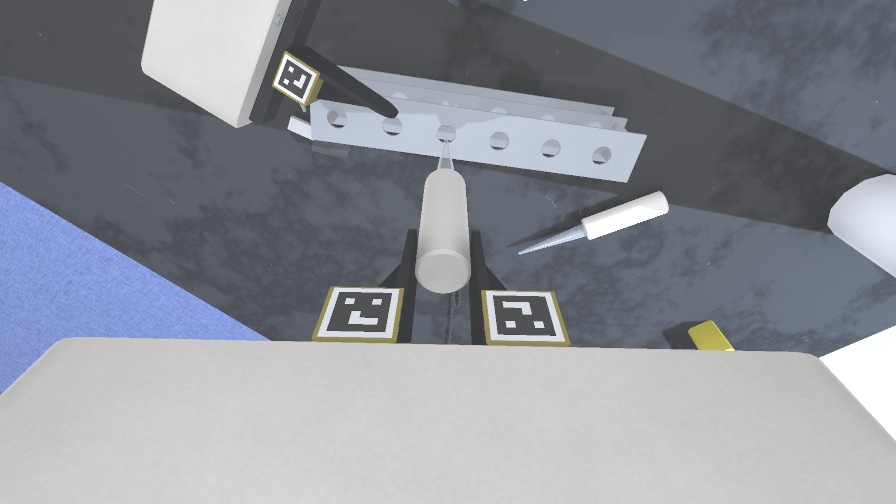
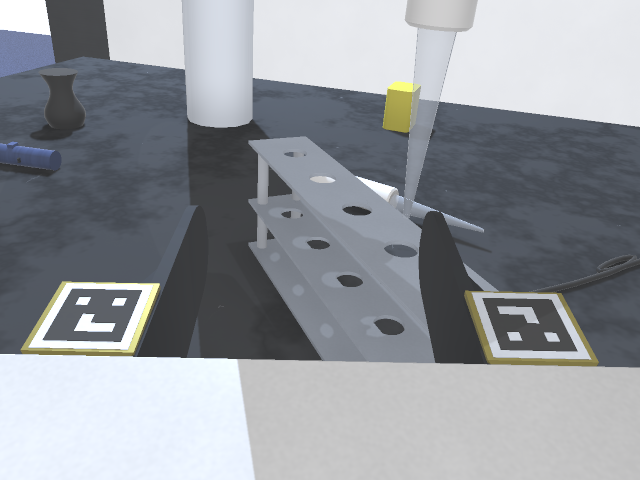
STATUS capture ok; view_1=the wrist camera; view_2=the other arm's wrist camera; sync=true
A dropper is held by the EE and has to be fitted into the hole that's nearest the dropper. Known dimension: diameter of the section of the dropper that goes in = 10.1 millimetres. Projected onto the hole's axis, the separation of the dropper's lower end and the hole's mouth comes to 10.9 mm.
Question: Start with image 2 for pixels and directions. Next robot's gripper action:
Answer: It's lined up and straight, so push it straight in.
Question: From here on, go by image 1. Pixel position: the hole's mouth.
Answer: [446, 133]
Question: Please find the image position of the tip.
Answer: [446, 140]
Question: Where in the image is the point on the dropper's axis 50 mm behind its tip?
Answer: [445, 182]
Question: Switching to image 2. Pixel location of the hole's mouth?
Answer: [401, 248]
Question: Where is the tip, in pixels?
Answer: [405, 217]
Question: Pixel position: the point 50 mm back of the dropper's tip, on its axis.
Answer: [434, 44]
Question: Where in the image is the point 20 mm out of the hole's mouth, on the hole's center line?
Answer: [410, 189]
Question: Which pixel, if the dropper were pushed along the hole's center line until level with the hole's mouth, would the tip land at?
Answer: [400, 248]
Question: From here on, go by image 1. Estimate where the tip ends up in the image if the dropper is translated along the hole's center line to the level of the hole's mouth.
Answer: [446, 133]
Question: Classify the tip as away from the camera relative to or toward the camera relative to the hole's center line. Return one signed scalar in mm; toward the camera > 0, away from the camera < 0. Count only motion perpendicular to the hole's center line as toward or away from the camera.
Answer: +0.1
